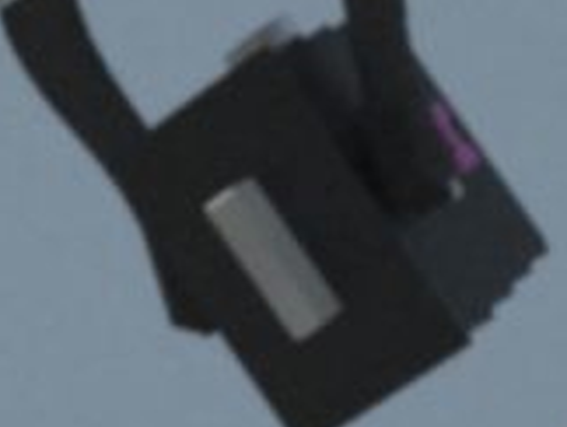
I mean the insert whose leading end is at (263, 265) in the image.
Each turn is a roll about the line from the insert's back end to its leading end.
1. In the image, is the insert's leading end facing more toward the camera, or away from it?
toward
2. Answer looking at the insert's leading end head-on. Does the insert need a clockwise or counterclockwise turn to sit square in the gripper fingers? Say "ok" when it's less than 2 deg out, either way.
clockwise
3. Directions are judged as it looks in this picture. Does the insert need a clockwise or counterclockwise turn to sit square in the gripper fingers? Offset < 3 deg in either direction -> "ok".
clockwise
